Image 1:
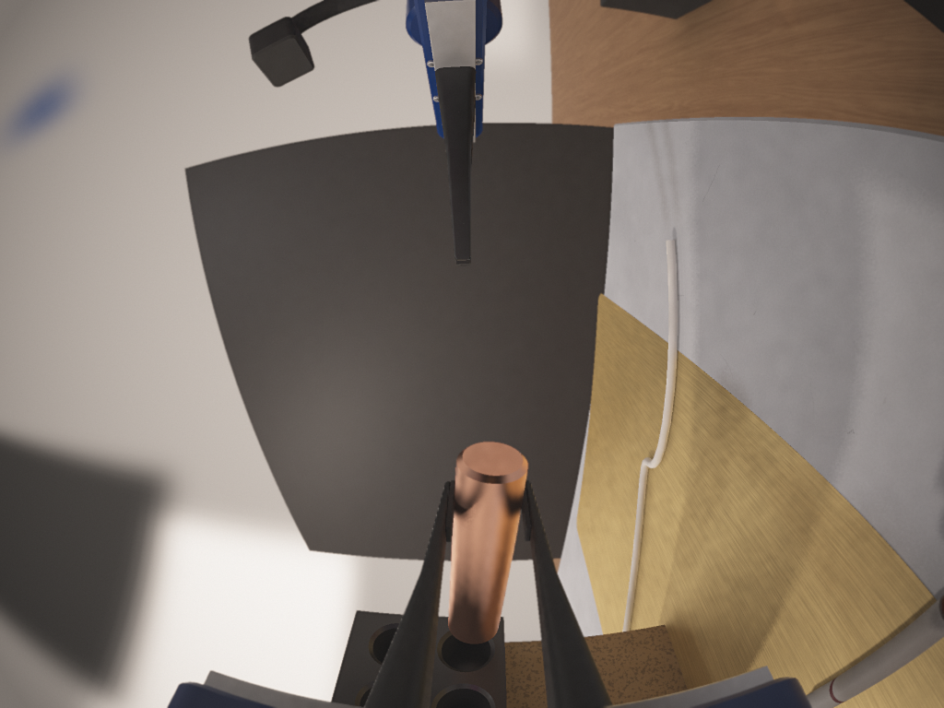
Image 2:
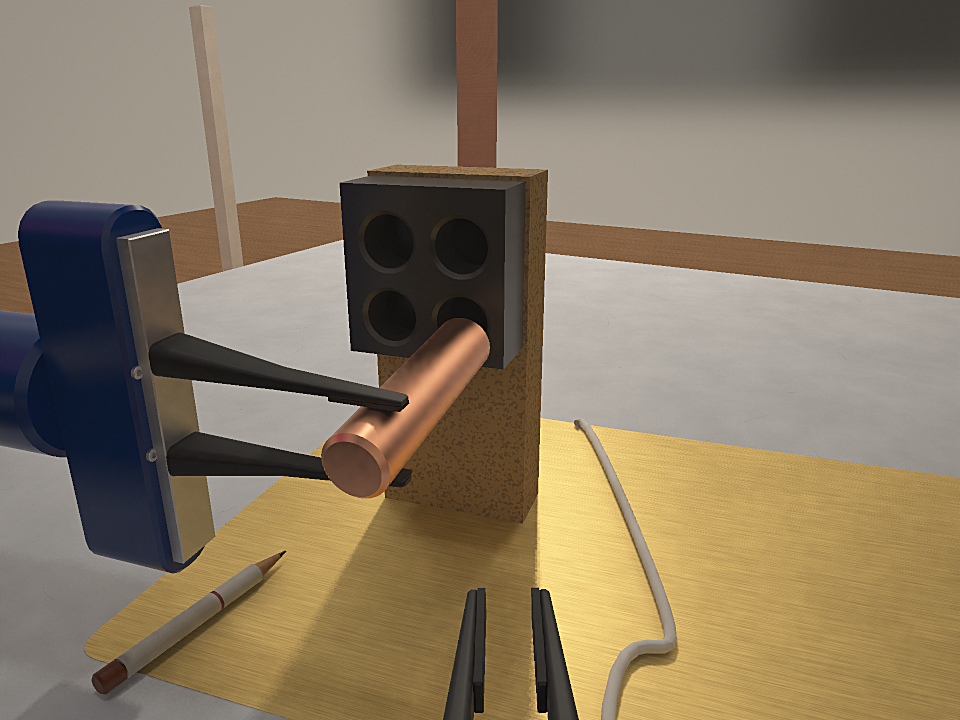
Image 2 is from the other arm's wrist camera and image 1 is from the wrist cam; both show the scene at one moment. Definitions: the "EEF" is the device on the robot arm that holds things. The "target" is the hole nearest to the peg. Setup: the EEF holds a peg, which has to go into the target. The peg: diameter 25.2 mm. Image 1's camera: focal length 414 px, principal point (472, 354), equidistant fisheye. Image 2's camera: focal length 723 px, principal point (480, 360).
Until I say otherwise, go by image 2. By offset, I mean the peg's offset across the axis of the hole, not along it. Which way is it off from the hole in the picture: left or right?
Right
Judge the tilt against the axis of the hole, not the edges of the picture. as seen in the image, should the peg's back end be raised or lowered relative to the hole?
it should be raised.
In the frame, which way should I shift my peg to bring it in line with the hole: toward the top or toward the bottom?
top
